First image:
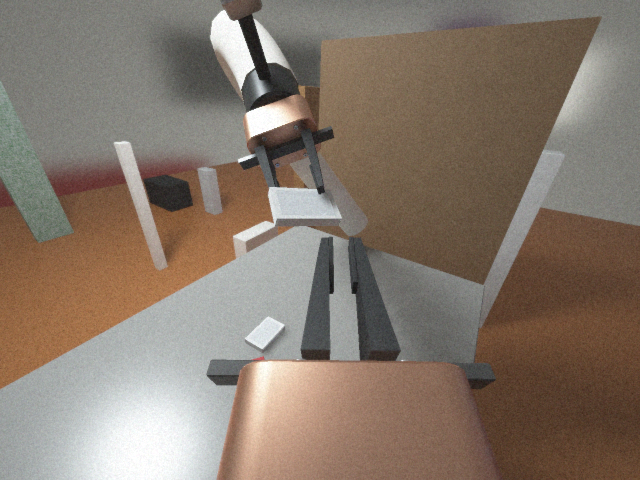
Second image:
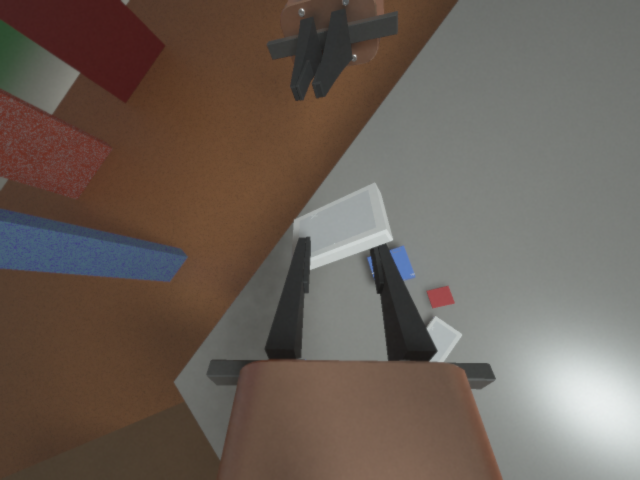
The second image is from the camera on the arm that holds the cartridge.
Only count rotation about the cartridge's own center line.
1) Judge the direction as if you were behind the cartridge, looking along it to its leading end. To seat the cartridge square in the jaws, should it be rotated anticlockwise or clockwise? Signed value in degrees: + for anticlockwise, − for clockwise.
-31
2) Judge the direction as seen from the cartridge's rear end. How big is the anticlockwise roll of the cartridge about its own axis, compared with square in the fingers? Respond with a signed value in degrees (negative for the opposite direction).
31
